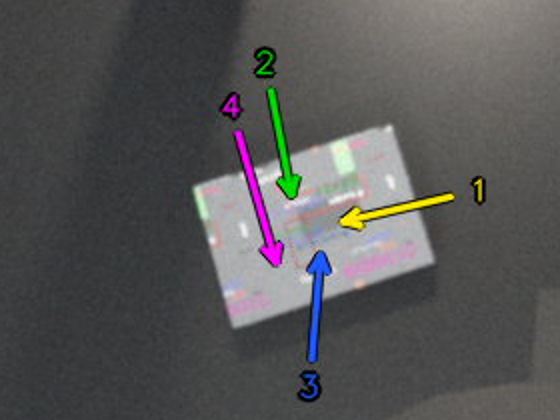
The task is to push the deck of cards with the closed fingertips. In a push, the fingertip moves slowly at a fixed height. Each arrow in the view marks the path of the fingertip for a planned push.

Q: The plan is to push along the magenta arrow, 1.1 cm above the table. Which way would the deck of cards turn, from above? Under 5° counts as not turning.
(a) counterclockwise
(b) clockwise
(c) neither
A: a
